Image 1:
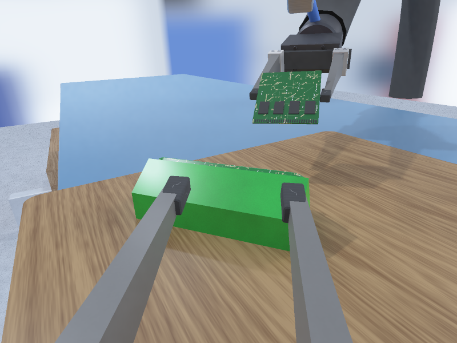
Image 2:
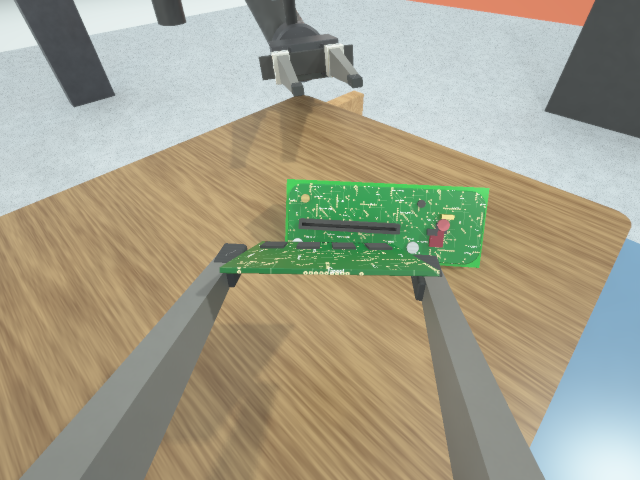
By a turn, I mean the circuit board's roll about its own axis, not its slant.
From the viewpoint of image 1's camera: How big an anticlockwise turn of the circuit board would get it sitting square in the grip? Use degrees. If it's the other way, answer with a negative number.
2
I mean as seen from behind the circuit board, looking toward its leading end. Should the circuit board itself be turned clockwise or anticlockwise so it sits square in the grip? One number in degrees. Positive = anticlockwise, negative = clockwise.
-2
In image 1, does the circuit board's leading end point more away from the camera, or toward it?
toward
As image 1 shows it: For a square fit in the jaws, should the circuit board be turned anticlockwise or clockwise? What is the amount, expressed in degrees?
2° anticlockwise
